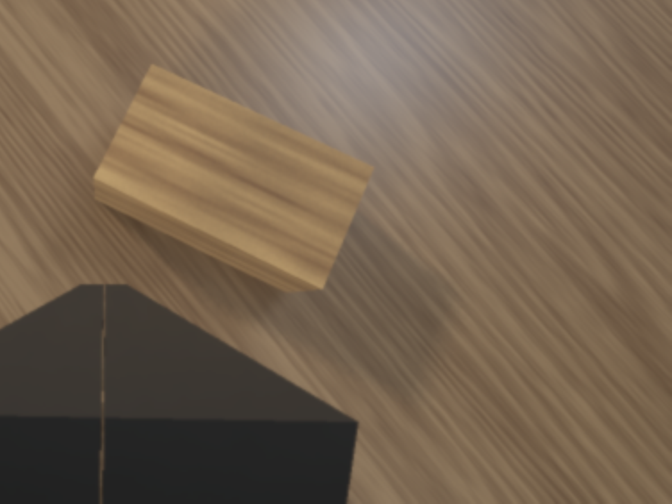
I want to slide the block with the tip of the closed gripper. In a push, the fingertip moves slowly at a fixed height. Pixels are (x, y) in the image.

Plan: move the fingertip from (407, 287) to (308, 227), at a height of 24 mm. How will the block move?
It slides along with almost no turn.
